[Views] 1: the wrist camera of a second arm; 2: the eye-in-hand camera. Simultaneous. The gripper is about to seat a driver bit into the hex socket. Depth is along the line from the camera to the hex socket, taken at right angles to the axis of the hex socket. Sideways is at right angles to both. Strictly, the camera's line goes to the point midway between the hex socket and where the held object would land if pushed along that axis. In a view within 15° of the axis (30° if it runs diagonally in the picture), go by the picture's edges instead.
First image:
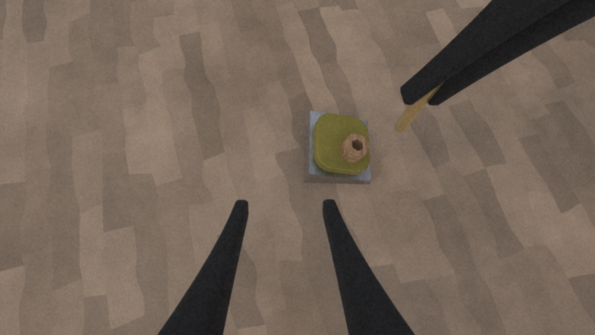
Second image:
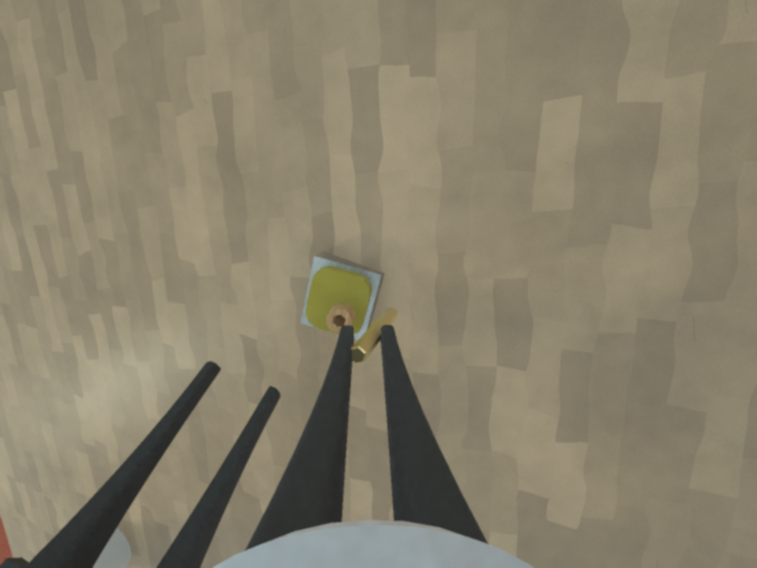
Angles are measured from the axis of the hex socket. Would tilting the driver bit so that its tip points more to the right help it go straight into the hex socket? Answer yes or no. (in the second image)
no

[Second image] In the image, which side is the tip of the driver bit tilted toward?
Right

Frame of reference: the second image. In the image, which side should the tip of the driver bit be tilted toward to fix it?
Left

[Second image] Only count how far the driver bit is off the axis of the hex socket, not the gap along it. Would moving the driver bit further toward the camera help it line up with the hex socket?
No

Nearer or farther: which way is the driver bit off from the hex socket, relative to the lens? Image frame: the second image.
Nearer

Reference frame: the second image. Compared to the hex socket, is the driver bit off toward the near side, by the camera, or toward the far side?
Toward the near side, 19.5 mm.

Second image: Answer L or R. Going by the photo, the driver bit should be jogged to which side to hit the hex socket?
L

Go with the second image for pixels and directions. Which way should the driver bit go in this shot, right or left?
It should go left.
